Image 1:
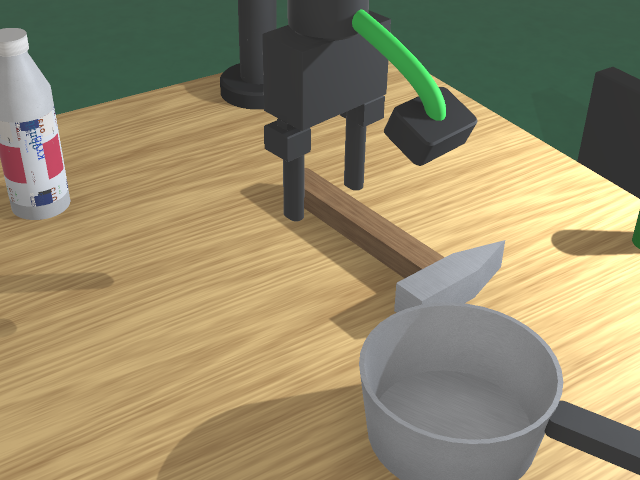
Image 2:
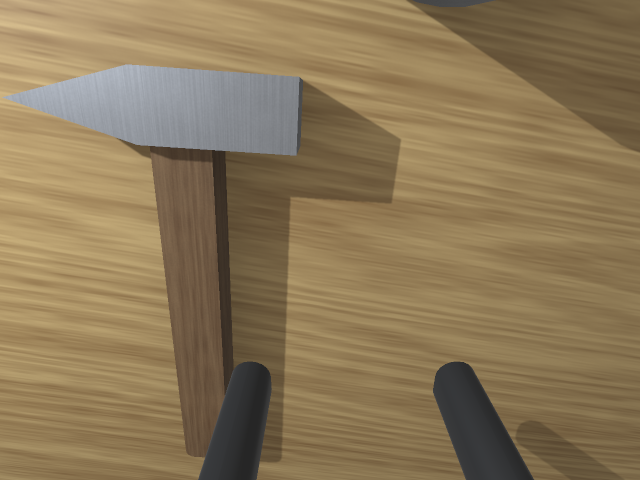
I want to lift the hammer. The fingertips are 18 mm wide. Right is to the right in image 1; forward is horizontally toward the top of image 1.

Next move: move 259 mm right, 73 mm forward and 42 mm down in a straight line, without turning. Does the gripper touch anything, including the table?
No.
